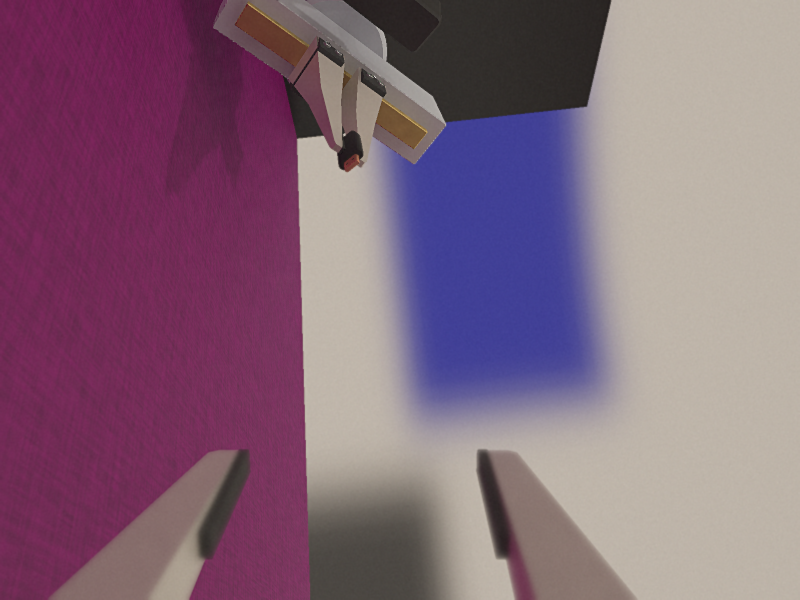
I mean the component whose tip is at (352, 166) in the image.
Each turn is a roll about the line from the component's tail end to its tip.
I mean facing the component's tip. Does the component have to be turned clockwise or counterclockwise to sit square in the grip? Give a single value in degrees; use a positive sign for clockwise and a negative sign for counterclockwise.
-14
